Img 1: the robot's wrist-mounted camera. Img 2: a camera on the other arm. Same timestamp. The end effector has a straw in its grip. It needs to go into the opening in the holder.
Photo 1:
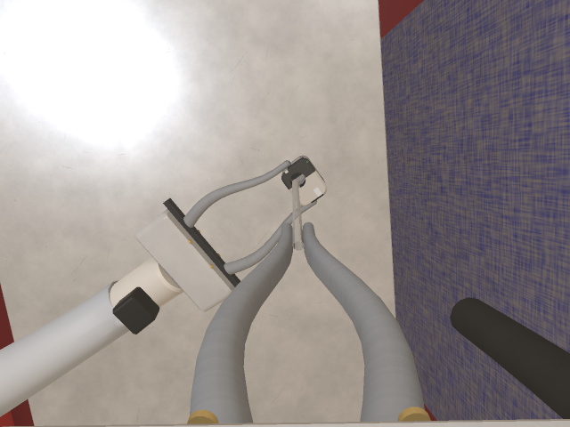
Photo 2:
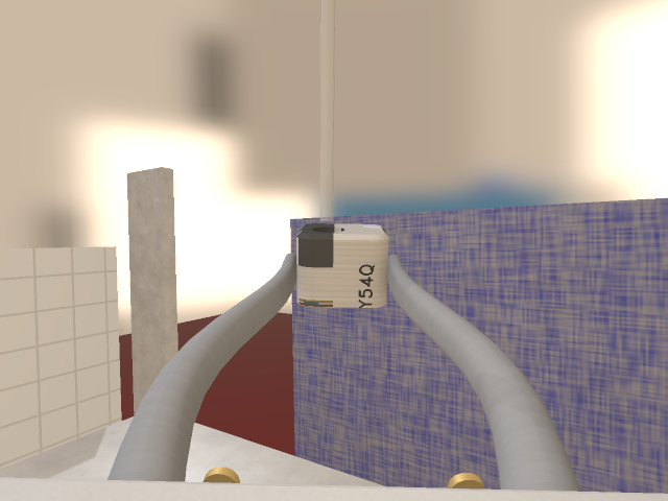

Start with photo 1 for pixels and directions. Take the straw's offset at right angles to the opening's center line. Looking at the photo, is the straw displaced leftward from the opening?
Yes
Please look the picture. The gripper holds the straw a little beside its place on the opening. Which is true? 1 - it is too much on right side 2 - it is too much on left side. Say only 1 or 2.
2
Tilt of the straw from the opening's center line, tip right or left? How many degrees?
0°
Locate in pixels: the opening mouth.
x=297, y=180
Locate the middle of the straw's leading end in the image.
x=295, y=182
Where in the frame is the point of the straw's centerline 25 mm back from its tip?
x=295, y=188
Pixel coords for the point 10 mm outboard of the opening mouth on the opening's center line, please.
x=298, y=182
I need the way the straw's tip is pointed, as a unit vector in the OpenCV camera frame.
[0.02, -0.28, 0.96]
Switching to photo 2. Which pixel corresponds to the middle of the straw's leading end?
x=326, y=220
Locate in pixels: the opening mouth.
x=328, y=229
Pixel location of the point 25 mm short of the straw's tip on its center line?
x=327, y=160
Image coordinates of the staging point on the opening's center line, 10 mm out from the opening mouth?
x=328, y=206
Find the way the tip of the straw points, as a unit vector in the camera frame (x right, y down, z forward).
[-0.01, 0.98, 0.22]
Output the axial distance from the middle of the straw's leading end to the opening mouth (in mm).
4.3
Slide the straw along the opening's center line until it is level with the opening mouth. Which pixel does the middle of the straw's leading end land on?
x=326, y=230
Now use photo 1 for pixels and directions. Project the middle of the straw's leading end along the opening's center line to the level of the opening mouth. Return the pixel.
x=295, y=181
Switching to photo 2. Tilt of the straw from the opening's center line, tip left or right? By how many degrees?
0°
